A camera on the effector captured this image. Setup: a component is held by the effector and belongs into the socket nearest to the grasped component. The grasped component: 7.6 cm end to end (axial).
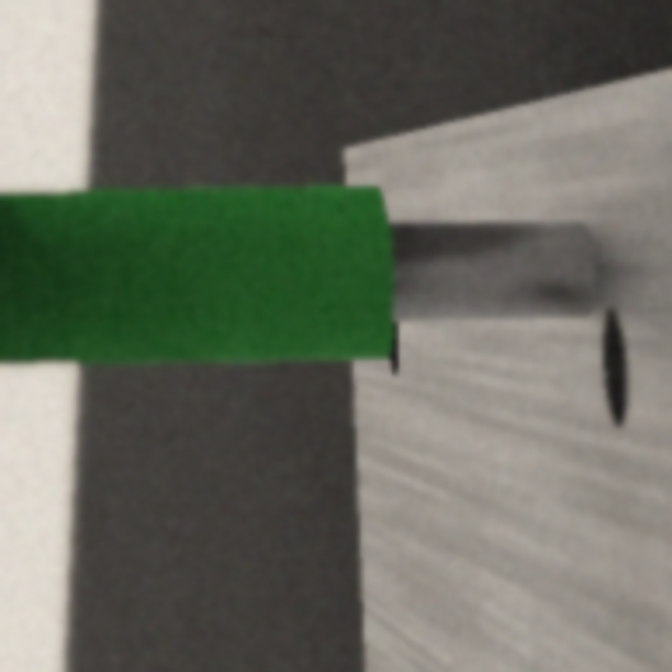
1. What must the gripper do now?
Move the component 3.9 mm toward the bottom of the picture and 3.3 mm nearer to the camera. Then push it straight in.
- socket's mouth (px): (615, 368)
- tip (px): (586, 268)
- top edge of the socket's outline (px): (611, 312)
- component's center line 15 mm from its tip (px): (221, 274)
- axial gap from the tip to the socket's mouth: 0.2 mm
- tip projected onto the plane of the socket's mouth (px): (590, 268)
